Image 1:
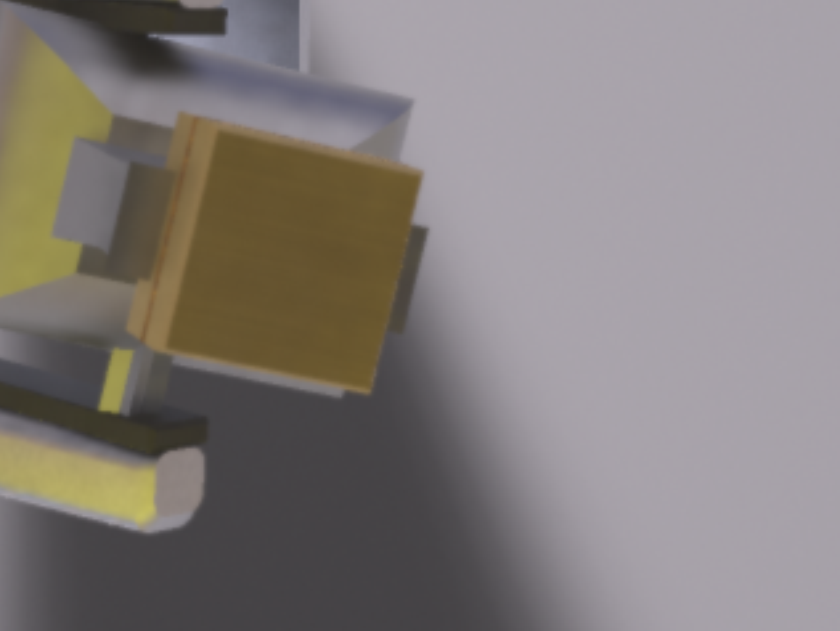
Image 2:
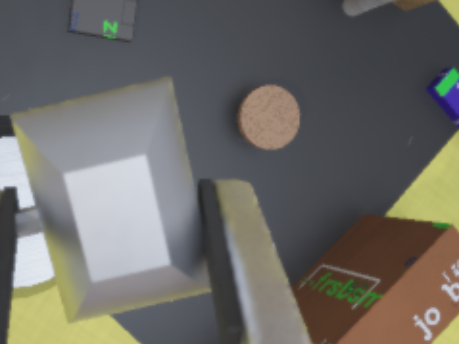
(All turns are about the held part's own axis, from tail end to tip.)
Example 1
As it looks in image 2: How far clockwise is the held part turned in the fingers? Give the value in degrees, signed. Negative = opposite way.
-11

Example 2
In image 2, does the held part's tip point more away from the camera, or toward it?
away

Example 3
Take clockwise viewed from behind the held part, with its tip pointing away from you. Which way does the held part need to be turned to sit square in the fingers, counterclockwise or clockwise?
clockwise

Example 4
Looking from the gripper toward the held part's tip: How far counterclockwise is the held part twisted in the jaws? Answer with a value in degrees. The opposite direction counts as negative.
11
